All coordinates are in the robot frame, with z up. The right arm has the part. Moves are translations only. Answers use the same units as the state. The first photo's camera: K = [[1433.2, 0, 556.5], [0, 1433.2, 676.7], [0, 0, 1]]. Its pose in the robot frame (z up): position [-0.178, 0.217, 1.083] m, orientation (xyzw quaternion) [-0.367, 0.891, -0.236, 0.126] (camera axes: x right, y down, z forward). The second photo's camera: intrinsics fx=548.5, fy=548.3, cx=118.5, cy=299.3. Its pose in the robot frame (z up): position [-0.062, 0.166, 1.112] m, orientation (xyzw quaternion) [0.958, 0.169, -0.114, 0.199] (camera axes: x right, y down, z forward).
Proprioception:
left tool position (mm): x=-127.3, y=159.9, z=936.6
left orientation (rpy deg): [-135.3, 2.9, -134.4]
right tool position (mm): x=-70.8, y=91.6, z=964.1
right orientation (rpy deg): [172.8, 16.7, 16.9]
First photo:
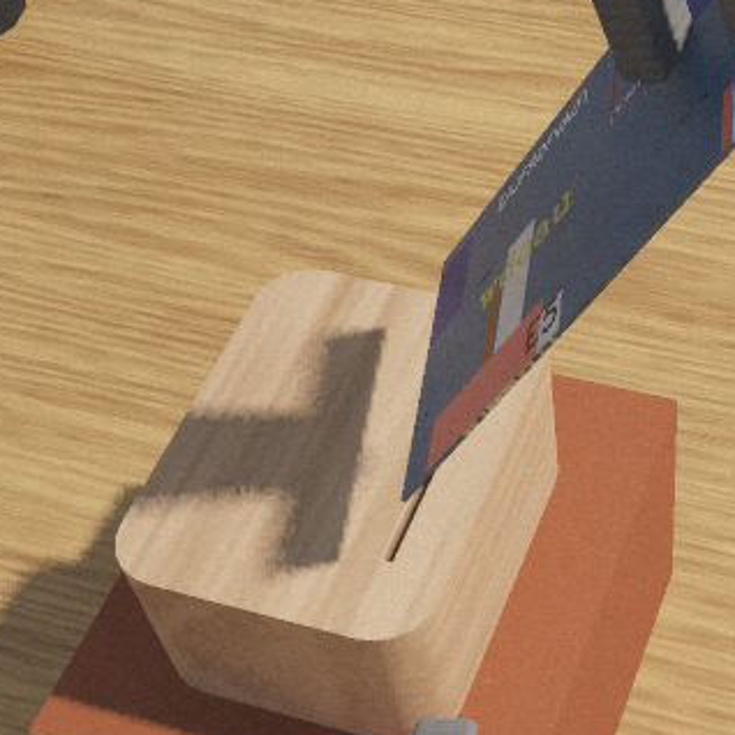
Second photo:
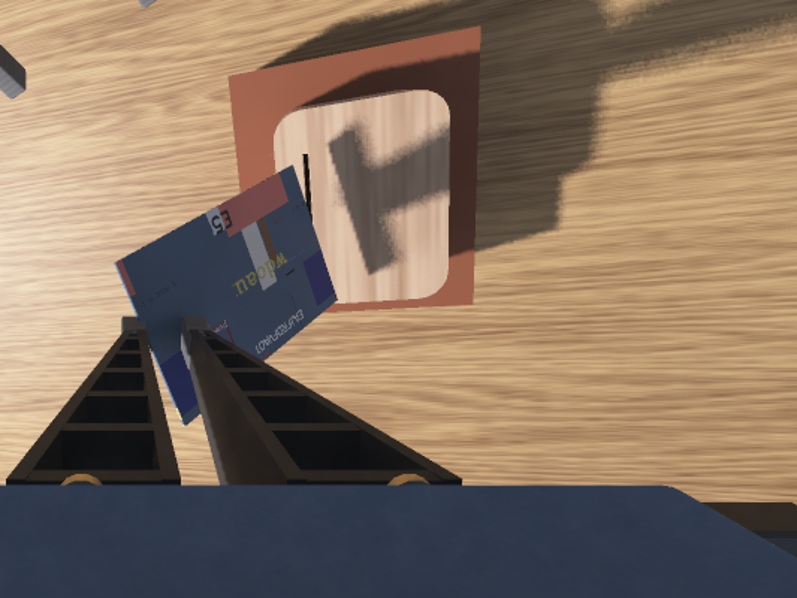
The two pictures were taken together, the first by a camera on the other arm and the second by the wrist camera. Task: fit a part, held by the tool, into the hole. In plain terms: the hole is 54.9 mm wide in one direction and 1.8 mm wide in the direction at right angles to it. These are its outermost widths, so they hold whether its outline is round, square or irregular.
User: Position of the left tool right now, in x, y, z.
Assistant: x=-127.3, y=159.9, z=936.6
